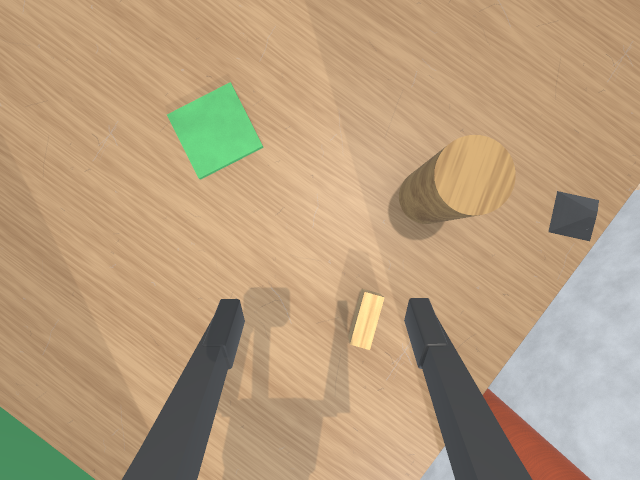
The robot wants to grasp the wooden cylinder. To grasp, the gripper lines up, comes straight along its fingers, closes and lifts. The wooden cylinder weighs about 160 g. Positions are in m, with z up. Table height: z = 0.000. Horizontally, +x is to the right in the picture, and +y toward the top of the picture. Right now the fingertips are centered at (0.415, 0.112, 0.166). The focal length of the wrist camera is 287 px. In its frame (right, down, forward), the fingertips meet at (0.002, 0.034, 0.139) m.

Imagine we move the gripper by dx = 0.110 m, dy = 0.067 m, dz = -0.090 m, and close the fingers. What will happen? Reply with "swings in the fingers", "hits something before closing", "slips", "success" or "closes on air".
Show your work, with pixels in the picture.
Open fingertips: (413, 199) and (513, 198)
Their height above the table: 0.076 m
Way in: clear.
The fingers overlap it by 0.026 m from their tips.
Width at the pads: 0.055 m
Once gripped, the pads press on it about 15° from head-on.
Weight: about 160 g
Center of mass: (446, 187)
The pads can hold that.
Answer: success

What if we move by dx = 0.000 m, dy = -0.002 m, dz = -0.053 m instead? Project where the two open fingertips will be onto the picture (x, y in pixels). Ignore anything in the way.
(265, 294) and (383, 293)

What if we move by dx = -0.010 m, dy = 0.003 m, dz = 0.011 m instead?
(213, 309) and (390, 308)
